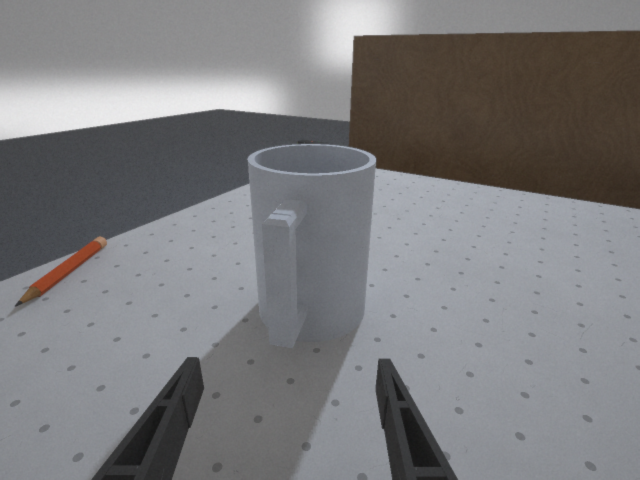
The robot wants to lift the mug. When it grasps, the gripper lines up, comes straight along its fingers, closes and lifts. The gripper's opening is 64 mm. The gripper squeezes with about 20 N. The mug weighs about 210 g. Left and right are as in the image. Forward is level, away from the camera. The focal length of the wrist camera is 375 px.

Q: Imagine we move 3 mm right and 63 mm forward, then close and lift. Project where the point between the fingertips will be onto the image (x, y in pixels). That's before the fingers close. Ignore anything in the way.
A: [304, 280]

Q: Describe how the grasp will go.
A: It's held firmly, and lifts cleanly.

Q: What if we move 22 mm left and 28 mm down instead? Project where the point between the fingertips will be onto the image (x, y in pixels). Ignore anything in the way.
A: [235, 425]

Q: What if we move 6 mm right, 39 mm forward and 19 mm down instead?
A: [308, 341]

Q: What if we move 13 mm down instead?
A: [290, 398]

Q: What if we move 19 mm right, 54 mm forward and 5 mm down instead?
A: [336, 300]

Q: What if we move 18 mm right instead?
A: [337, 373]

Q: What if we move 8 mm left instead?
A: [268, 373]
